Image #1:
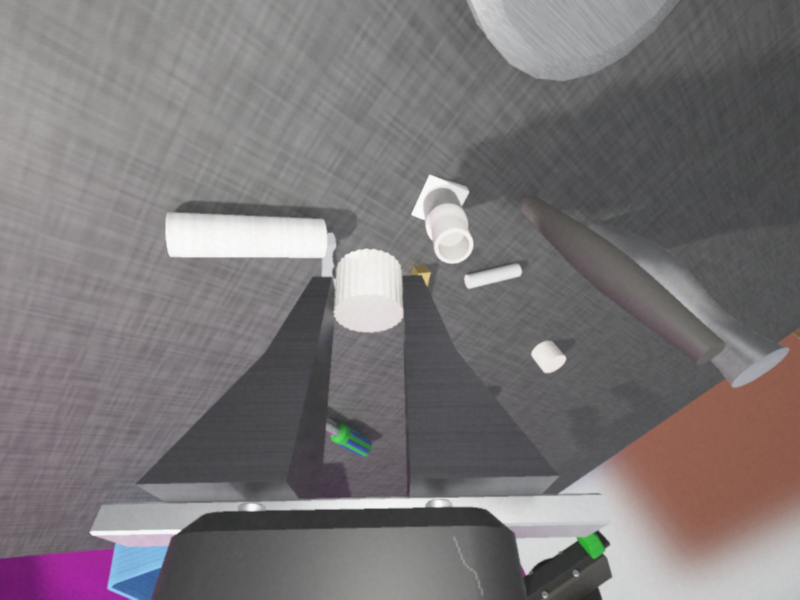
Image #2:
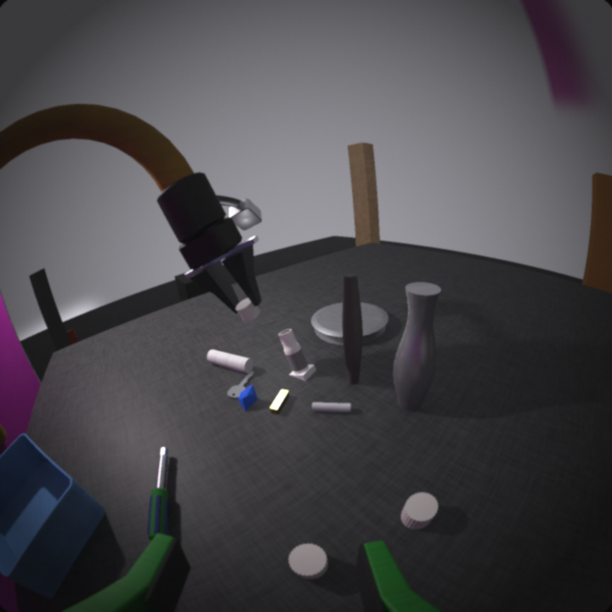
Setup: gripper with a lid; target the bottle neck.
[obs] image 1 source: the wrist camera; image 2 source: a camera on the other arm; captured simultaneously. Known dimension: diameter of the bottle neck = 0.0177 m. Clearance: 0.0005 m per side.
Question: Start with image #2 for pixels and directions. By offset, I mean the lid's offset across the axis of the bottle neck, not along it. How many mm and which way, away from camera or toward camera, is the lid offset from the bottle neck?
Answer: 23 mm away from the camera.

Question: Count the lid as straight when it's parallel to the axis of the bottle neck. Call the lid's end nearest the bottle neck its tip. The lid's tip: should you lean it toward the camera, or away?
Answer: toward

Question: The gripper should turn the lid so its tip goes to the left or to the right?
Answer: So the tip goes to the left.

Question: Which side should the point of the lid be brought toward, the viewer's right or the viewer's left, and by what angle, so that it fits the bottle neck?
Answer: The viewer's left, 9°

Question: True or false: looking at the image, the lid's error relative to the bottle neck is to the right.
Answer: False

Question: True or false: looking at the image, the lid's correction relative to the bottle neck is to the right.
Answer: True
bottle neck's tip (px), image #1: [453, 246]
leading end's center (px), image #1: [369, 271]
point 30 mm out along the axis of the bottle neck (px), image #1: [465, 281]
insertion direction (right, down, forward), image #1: [-0.03, -0.57, 0.82]
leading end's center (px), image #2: [251, 315]
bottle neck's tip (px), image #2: [284, 331]
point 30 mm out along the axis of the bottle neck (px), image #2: [275, 309]
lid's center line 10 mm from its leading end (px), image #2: [247, 309]
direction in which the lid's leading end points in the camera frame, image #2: [0.41, 0.76, 0.50]
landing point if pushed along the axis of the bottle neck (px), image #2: [261, 337]
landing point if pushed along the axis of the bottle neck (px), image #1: [371, 235]
